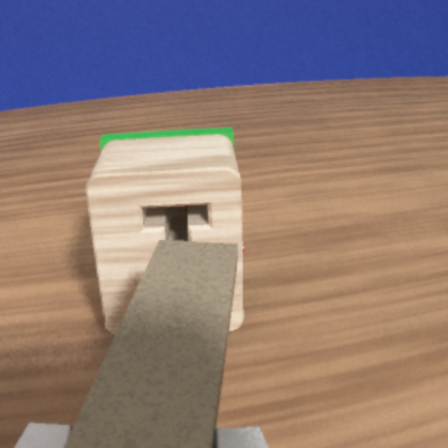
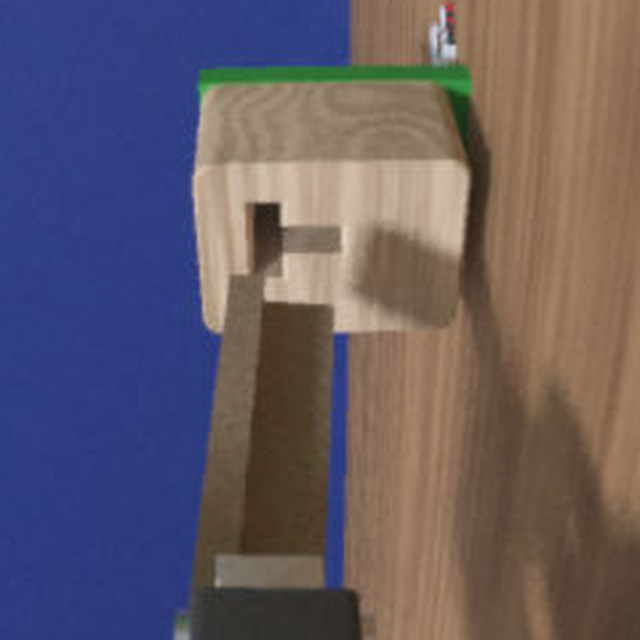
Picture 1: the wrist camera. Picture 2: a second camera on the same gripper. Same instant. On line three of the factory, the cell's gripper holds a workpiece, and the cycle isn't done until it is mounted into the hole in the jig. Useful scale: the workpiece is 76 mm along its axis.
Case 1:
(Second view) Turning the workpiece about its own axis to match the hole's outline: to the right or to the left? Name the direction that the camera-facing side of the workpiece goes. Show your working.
Across its tip, its midline runs from (230, 310) to (333, 317)
Matched to the hole, that would run from (230, 312) to (333, 315)
So it's rolled about 3° to the right
Final answer: left

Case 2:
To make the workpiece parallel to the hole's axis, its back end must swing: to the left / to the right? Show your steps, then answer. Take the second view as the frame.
Tip at (281, 314)
30 mm back along its center line: (270, 461)
If it were straight, that would be at (283, 445)
The difference has a component of 14.1 px to the left
At about 6.76 px/mm, that's 14.1 / 6.76 = 2.1 mm
Its back end leans asin(2.1 / 30) = 4° that way, so its tip points to the right
Final answer: right

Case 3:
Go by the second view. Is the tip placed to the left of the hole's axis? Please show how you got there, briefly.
Tip at (281, 314), hole at (297, 243)
Gap along the axis ≈ 27.6 mm
Pushed straight in, it lands at (280, 220)
Its miss has a component of 16.3 px to the left
Scale that way ≈ 5.25 px/mm
Offset = 16.3 / 5.25 = 3.1 mm
Final answer: yes

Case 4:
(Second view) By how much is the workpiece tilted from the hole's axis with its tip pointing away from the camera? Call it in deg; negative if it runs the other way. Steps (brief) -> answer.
Tip at (281, 314)
30 mm back along its center line: (270, 461)
If it were straight, that would be at (283, 445)
The difference has a component of 17.3 px further from the camera
At about 4.55 px/mm, that's 17.3 / 4.55 = 3.8 mm
Its back end leans asin(3.8 / 30) = 7° that way, so its tip points nearer to the camera
Final answer: -7

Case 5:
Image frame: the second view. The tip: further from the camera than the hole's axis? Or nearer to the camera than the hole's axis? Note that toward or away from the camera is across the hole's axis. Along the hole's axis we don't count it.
nearer

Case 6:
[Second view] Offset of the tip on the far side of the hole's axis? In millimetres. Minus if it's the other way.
-5.5
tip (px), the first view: (198, 277)
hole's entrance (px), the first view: (176, 237)
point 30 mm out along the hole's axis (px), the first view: (174, 295)
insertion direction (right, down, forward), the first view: [0.00, -0.40, 0.91]
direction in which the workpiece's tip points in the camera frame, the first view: [0.13, -0.34, 0.93]
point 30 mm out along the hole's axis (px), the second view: (300, 347)
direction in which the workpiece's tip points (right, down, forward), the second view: [0.07, -0.72, 0.69]
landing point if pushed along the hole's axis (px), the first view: (196, 225)
